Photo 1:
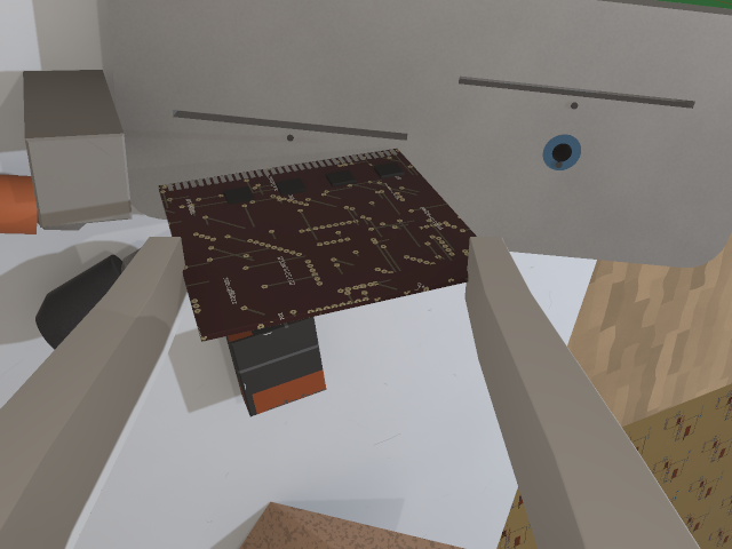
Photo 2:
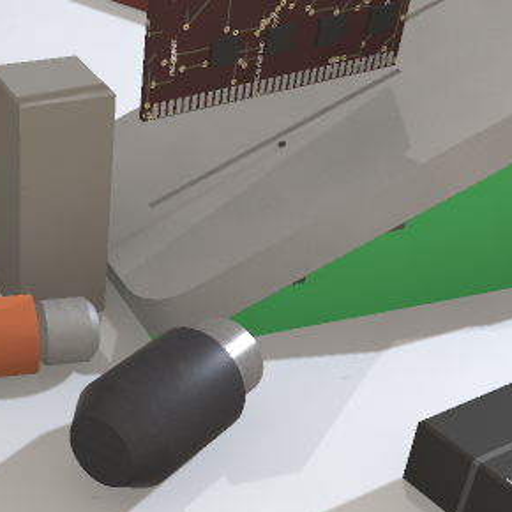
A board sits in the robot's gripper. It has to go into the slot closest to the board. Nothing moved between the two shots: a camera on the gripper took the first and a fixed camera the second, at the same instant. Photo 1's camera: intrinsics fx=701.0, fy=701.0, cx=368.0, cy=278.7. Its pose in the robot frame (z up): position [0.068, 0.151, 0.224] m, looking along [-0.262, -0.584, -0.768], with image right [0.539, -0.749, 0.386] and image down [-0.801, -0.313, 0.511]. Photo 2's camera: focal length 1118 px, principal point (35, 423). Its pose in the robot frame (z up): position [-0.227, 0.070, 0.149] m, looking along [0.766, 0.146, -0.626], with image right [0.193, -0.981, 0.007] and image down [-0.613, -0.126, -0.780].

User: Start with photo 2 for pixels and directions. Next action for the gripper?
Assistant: Swing the board's back end 21° left and 4° toward the camera, pivoting on its leading end. Roll it 6° clockwise, as seen from its back end. Shift the board 2.2 mm left and 6.5 mm away from the camera. Then slide it straight in.
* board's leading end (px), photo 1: (283, 168)
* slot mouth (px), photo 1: (291, 125)
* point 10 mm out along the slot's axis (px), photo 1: (287, 136)
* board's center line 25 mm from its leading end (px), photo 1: (309, 212)
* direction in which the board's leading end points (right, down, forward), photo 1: [-0.36, -0.57, 0.74]
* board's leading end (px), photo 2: (272, 91)
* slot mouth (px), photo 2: (274, 138)
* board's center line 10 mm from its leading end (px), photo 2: (278, 50)
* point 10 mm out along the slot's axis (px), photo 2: (265, 104)
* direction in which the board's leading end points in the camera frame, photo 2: [0.00, 0.74, 0.68]
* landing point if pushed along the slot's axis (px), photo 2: (287, 150)
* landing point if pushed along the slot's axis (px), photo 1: (289, 147)
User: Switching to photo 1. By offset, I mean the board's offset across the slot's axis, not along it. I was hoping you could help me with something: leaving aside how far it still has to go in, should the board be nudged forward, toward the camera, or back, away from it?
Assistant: forward
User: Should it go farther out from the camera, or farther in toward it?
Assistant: Farther in toward the camera, 6.7 mm.
